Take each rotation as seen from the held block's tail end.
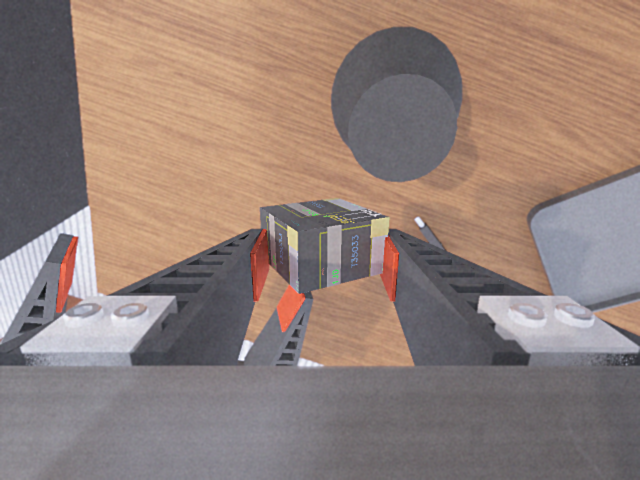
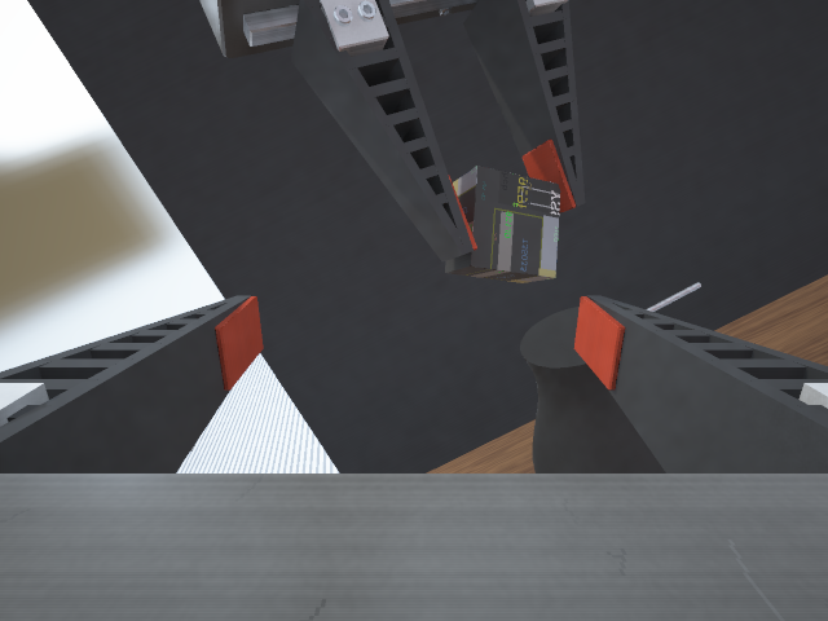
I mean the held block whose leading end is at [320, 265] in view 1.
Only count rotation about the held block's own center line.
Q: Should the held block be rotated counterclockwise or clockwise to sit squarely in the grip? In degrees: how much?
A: Clockwise, 28°

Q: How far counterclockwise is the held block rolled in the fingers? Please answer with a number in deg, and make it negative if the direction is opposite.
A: 28

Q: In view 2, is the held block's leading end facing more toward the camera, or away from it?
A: Toward
